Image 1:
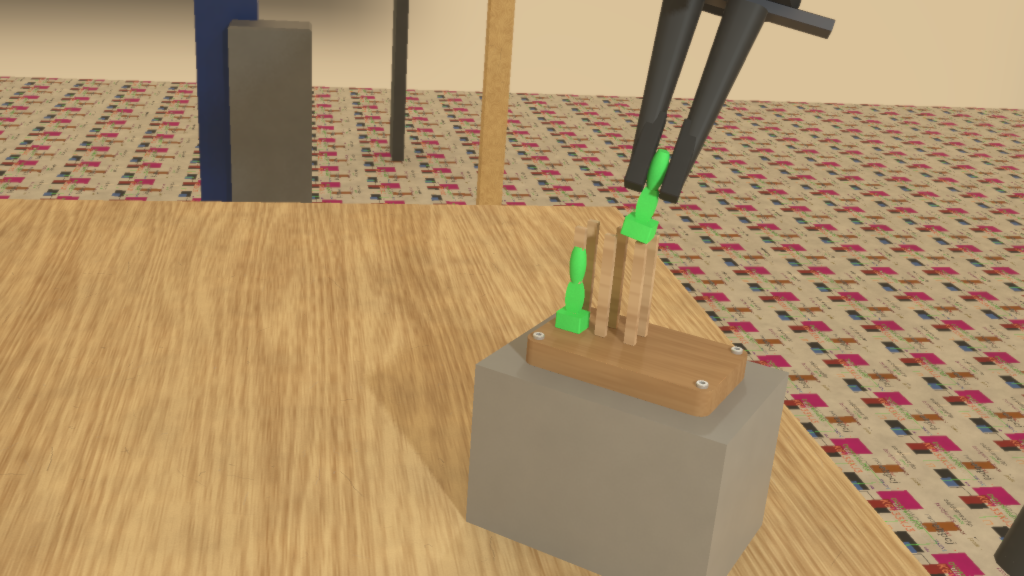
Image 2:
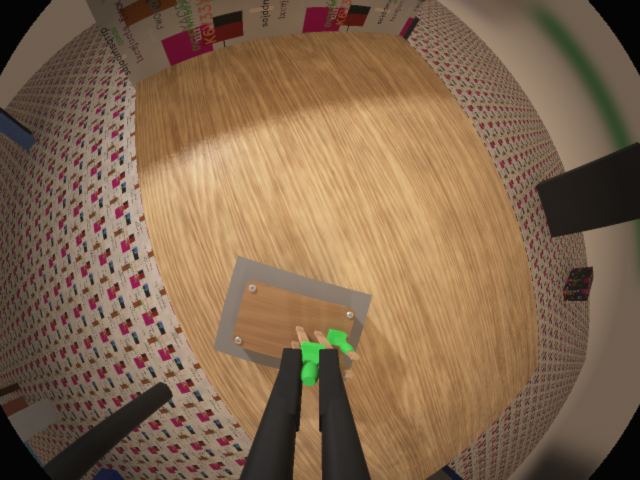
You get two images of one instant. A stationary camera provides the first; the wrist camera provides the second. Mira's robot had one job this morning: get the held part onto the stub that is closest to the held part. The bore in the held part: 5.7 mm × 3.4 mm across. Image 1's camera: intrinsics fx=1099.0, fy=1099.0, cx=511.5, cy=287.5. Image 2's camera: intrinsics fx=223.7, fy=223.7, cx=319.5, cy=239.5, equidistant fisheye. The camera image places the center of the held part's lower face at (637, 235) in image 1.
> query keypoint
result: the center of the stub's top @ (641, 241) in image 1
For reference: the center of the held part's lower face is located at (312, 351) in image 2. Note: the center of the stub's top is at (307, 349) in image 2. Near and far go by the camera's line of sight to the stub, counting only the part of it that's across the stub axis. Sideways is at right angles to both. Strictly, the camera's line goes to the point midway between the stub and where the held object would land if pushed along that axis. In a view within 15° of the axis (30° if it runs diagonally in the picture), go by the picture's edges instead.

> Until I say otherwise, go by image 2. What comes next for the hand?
Swing the held part's tail end 9° to the right and 6° further from the camera, pivoting on its leading end. Twist it 6° clockwise, as seen from its tail end. Move the held part 2.2 mm to the left and 1.6 mm nearer to the camera. Then slide it straight on.
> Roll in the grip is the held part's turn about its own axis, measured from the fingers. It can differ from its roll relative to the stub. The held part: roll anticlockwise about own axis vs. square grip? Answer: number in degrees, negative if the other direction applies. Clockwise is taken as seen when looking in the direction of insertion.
-10
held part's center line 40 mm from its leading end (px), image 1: (662, 156)
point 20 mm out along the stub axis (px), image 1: (646, 200)
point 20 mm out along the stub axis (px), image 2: (312, 361)
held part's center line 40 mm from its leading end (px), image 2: (309, 379)
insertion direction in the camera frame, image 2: [-0.18, 0.14, 0.97]
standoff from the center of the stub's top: 2.3 mm
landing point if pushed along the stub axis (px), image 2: (311, 350)
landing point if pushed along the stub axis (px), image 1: (636, 240)
